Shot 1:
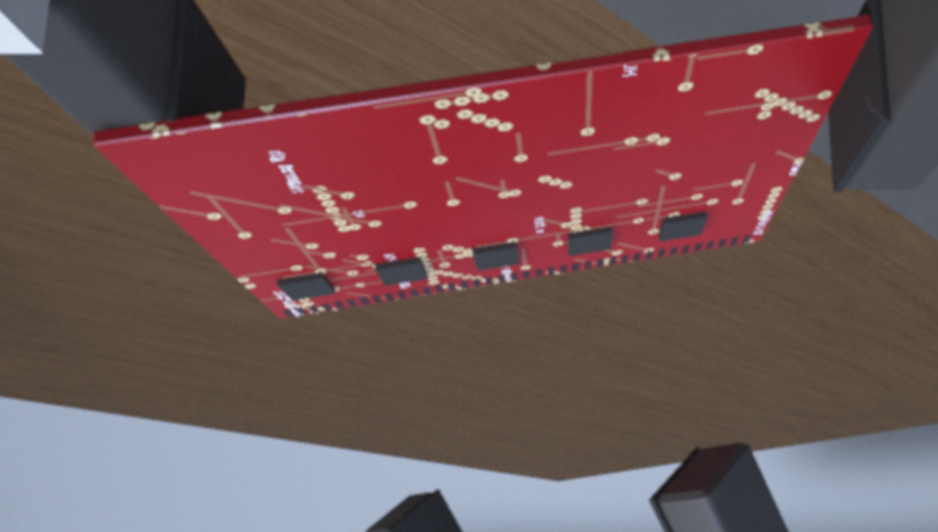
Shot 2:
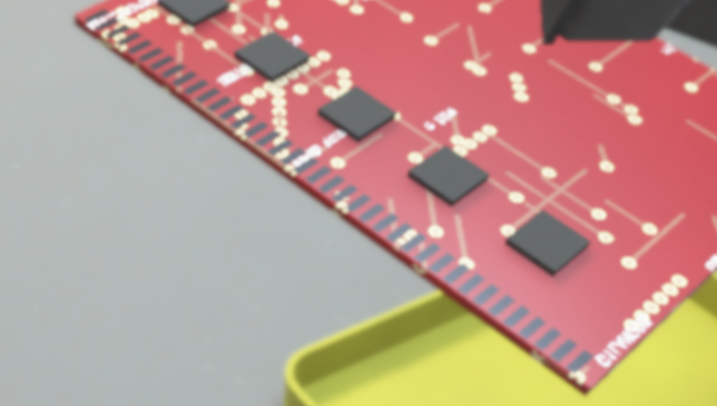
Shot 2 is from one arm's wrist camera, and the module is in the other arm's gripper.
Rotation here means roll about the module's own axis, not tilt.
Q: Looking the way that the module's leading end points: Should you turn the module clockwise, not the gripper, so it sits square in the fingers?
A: Yes

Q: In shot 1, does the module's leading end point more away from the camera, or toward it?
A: Away

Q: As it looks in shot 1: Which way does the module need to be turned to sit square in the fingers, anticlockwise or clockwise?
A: Clockwise

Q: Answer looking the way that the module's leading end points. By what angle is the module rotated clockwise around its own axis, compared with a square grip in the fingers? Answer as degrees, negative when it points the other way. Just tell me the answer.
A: -10
